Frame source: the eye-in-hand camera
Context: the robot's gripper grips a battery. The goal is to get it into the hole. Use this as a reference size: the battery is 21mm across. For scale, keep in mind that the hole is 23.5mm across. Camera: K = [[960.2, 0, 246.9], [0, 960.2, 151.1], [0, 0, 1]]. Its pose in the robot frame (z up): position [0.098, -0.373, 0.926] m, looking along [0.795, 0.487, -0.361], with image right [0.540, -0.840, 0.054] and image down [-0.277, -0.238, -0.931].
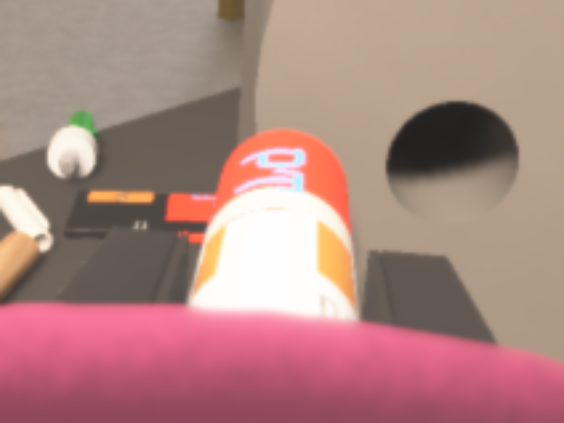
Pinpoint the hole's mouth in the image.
(452, 164)
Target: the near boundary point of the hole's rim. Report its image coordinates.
(437, 103)
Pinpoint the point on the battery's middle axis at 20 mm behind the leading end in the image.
(279, 237)
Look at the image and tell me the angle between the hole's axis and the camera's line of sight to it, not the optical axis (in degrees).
25
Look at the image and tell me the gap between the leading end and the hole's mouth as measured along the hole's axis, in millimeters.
11
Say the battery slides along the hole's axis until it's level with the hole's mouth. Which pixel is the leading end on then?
(281, 164)
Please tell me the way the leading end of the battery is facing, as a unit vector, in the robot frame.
[0.88, 0.48, -0.06]
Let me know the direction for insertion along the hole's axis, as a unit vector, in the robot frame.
[0.85, 0.53, 0.00]
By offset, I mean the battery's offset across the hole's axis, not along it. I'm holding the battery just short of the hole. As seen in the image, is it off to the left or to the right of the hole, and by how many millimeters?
To the left, 29 mm
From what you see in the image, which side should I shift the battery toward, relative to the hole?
The right
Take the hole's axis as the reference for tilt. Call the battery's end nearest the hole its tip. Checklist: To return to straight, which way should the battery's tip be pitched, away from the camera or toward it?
The tip should be pitched 4° toward the camera.
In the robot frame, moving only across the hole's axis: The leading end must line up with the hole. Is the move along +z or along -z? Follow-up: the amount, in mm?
2 mm +z
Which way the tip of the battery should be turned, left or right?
It should be turned to the left.
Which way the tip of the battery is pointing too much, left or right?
It points too much to the right.
